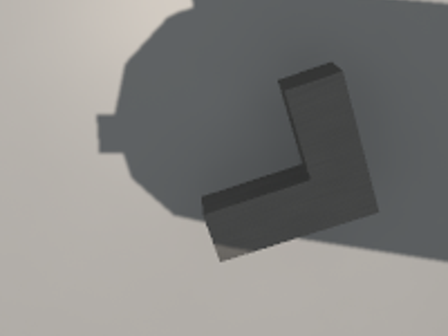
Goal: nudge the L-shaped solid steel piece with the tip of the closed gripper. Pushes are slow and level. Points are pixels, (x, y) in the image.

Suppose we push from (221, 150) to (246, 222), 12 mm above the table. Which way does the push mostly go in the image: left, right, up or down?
down

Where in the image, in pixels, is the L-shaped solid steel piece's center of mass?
(299, 175)

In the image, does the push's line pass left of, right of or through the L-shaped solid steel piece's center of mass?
Left of it

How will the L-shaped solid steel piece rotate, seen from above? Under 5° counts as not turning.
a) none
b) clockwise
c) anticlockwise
c
